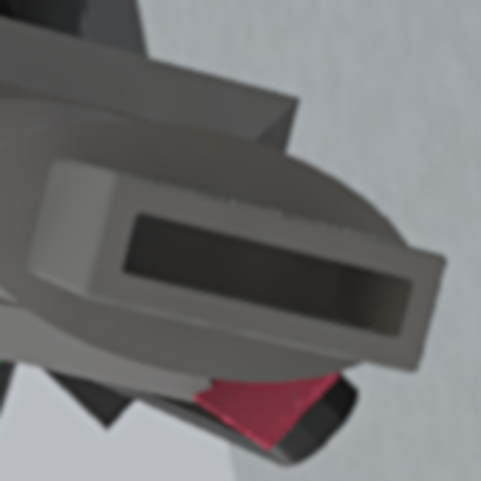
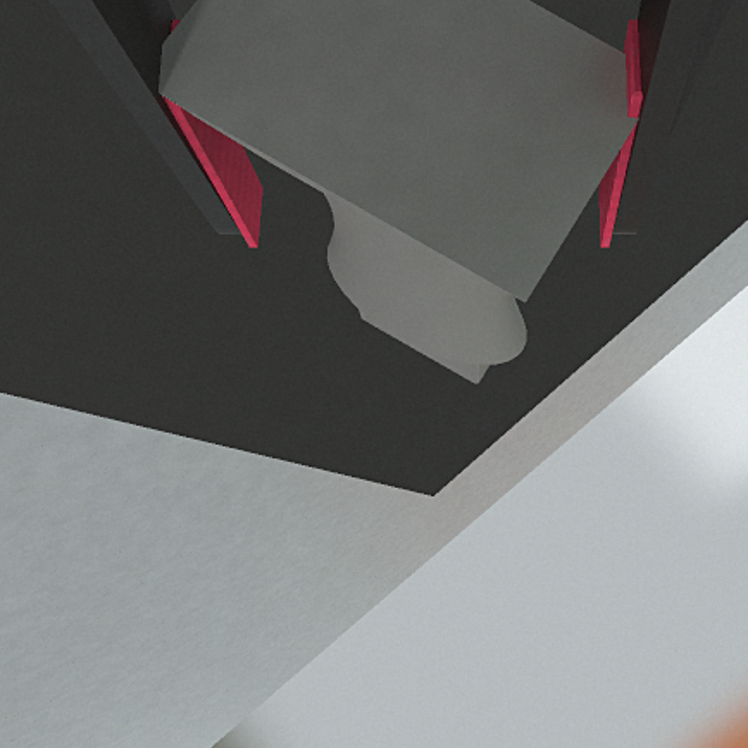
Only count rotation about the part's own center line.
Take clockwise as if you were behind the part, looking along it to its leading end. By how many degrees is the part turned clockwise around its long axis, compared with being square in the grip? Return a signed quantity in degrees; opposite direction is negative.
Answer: 30
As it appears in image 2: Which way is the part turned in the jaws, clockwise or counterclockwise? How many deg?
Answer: Clockwise, 30°
